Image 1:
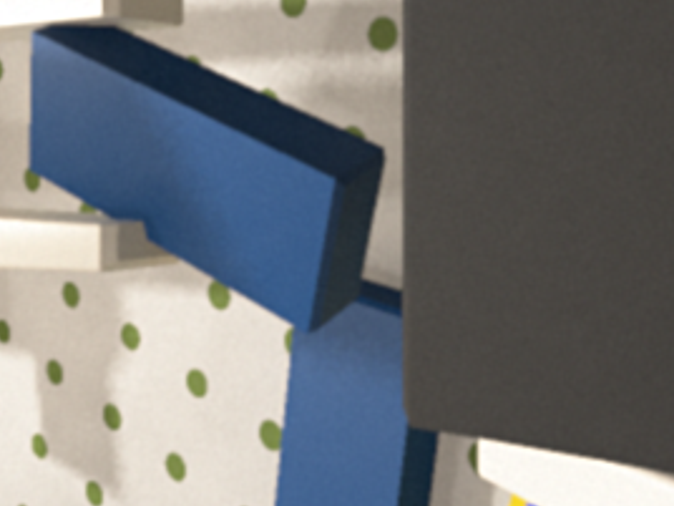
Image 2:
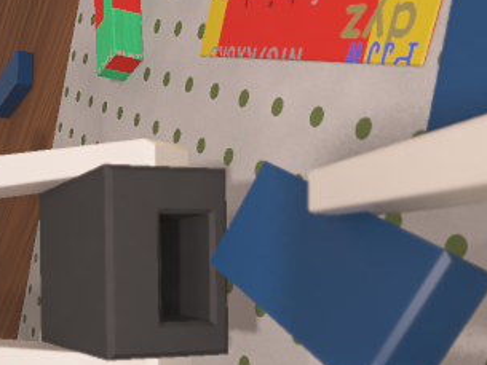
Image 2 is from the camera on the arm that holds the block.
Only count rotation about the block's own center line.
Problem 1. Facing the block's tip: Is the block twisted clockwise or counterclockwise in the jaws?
counterclockwise
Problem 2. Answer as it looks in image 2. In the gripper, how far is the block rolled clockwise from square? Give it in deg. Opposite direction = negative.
21.8
